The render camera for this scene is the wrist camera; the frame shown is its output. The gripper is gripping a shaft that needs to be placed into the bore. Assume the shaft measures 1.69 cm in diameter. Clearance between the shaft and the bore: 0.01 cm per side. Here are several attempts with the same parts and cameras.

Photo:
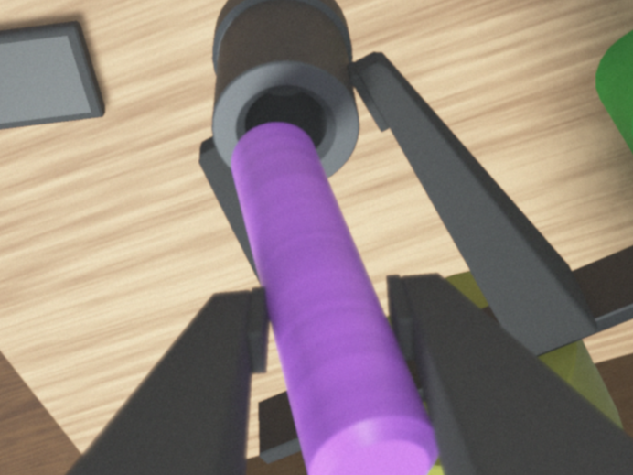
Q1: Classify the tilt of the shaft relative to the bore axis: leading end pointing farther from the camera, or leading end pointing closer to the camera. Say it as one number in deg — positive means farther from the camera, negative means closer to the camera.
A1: 1
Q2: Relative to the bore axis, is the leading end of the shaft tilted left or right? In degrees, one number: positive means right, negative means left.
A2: -9
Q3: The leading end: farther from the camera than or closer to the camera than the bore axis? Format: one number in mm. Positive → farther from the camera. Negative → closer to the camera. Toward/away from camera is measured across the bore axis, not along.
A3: 1.3
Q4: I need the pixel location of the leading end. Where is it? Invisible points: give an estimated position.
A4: (272, 155)
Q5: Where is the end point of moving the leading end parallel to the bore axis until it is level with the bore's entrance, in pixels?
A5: (271, 135)
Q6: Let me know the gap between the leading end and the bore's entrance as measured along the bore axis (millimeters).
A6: 7.5 mm

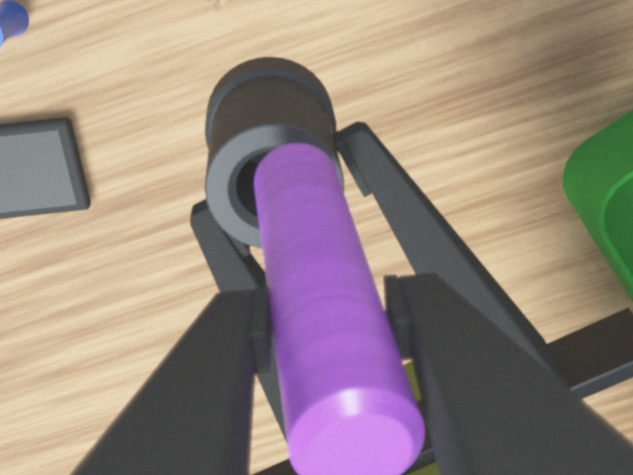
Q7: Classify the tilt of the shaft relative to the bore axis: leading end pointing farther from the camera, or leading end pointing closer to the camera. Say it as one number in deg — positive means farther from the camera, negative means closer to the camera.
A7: 0
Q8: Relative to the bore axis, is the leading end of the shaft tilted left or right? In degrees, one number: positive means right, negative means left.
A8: -3
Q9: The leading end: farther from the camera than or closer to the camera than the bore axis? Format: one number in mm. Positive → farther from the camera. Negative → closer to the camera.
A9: -7.1
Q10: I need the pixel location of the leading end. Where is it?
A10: (295, 177)
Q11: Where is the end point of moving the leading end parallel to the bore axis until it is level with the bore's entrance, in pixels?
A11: (292, 158)
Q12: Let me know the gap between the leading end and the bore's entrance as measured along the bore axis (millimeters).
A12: 9.5 mm

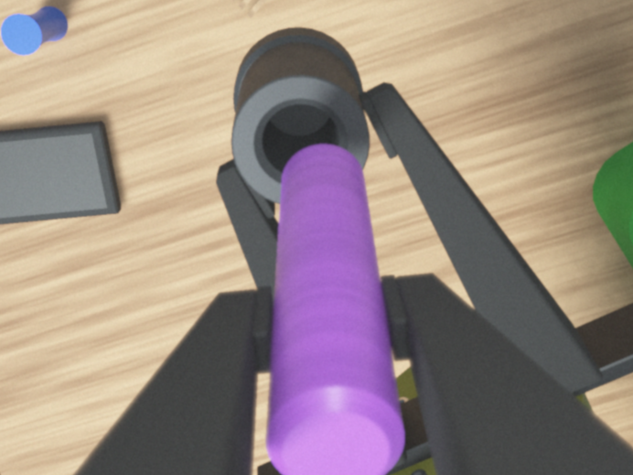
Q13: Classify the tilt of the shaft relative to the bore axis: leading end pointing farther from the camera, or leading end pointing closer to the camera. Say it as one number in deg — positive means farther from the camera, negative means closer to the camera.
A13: -3
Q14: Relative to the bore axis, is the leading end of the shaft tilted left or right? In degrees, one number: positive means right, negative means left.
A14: 1
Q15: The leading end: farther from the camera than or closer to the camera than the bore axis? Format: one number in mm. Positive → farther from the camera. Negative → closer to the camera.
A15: 2.7
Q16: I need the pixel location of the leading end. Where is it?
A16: (323, 178)
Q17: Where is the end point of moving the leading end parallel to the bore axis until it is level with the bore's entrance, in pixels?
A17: (320, 154)
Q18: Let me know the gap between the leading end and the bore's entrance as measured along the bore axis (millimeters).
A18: 14.5 mm

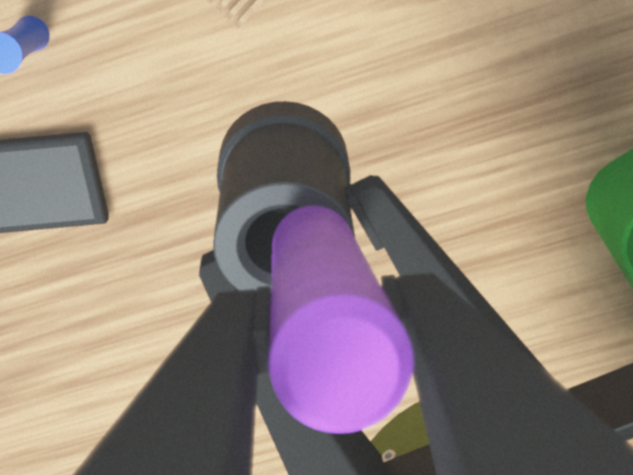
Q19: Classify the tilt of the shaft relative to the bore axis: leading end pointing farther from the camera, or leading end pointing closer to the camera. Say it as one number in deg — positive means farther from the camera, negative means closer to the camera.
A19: 20
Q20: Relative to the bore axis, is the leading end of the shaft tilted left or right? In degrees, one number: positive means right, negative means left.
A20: -1
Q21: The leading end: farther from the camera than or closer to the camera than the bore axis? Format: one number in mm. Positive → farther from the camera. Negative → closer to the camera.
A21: -1.9
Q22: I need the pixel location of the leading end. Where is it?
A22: (312, 243)
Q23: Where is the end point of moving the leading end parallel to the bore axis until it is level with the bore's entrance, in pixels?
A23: (312, 238)
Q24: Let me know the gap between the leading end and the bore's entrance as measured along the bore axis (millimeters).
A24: 2.4 mm

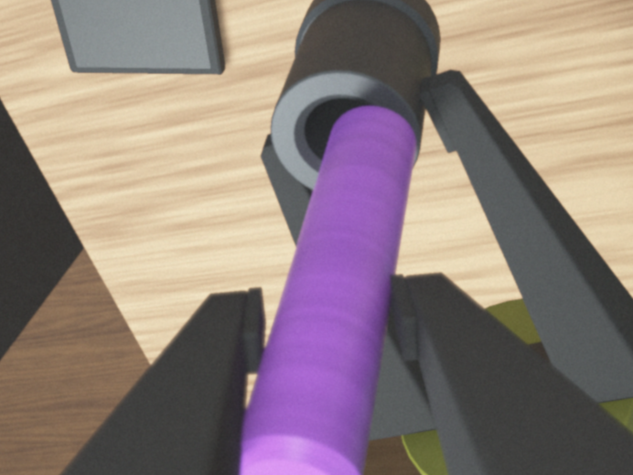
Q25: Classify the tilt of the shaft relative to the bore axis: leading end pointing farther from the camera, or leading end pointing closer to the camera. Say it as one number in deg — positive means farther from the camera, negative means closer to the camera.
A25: -1
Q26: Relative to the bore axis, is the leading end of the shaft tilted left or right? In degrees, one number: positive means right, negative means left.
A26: 1
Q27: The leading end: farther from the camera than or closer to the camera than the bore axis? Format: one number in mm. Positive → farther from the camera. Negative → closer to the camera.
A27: -3.0
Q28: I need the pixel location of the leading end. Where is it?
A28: (374, 137)
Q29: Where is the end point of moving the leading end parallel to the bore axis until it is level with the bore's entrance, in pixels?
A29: (375, 134)
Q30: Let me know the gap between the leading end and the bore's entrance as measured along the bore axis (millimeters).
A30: 1.1 mm

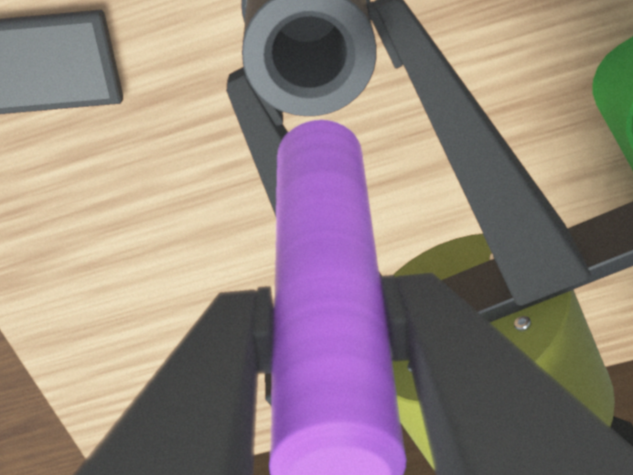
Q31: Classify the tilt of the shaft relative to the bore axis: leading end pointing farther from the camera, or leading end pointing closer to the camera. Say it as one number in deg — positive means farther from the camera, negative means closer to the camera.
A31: -2
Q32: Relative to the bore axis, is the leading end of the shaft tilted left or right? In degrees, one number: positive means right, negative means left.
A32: 1
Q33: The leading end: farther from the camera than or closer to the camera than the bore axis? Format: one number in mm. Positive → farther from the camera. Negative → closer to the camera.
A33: 8.2
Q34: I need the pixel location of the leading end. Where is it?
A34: (319, 152)
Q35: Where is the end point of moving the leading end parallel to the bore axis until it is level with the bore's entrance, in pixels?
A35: (314, 89)
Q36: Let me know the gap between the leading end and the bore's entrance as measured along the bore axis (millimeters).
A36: 30.0 mm

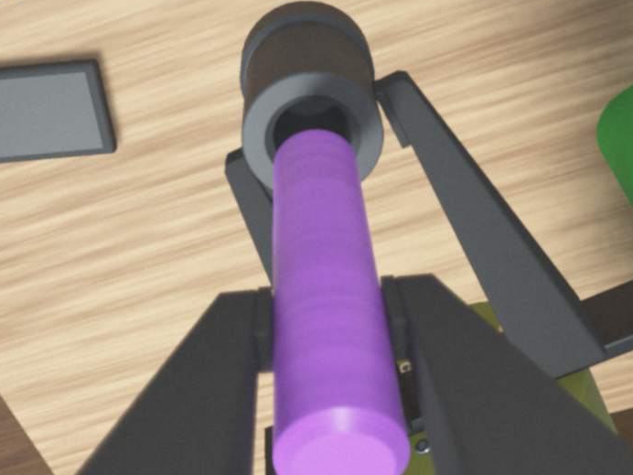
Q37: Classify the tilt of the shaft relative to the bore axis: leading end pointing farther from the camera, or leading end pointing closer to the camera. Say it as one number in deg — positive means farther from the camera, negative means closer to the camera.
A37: 0
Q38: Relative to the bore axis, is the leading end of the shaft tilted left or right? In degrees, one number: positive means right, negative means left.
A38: 0
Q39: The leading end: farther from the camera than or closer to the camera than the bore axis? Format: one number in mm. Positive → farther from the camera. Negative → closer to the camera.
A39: 0.0
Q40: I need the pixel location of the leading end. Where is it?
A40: (315, 163)
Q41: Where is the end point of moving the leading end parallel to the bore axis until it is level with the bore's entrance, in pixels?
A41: (313, 140)
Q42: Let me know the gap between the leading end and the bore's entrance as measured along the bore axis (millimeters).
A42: 10.3 mm

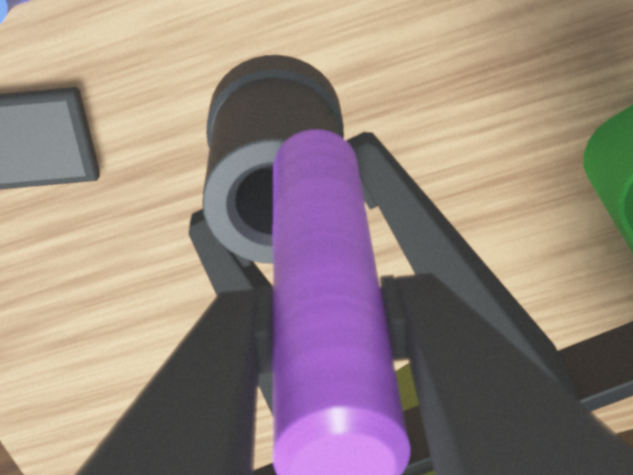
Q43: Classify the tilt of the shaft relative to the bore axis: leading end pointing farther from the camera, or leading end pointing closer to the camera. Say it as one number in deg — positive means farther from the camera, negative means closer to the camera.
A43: 0
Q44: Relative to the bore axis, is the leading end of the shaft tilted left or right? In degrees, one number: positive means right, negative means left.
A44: 0
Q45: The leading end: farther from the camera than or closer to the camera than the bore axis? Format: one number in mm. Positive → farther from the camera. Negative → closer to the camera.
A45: -9.8
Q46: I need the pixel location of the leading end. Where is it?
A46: (315, 163)
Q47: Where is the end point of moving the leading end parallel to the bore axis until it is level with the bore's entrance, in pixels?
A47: (315, 162)
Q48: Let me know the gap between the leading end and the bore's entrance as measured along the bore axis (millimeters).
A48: 0.2 mm
